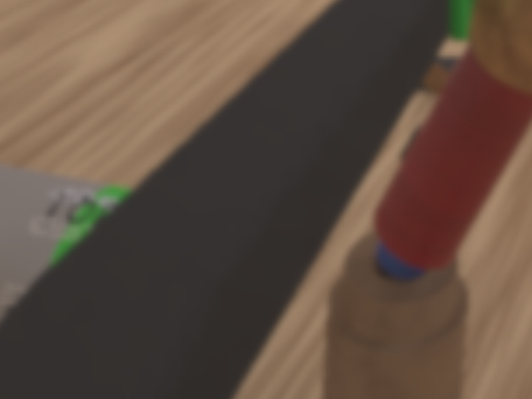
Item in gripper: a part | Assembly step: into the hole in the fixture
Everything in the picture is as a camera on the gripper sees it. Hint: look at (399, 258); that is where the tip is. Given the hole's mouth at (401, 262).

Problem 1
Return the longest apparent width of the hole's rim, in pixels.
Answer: 58 px
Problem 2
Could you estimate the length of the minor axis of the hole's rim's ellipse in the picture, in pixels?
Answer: 39 px
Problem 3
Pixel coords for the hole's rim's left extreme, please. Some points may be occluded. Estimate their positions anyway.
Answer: (372, 262)
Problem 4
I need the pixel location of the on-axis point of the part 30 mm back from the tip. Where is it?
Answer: (494, 94)
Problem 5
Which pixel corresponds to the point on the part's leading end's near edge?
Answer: (397, 278)
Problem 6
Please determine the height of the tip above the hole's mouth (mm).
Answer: 3 mm
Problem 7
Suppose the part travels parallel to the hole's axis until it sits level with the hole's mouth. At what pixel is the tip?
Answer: (398, 279)
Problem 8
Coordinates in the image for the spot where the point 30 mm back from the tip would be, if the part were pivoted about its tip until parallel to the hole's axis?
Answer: (412, 69)
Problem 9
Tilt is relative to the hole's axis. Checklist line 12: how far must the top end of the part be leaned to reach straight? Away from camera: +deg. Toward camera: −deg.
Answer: 4°
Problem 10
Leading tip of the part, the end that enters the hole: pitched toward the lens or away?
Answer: Away
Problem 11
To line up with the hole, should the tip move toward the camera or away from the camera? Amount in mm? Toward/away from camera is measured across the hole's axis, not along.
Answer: Away, 4 mm
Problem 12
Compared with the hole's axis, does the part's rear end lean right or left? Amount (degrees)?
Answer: Right, 23 degrees
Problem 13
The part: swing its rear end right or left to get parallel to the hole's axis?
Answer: Left
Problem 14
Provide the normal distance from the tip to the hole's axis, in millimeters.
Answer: 4 mm
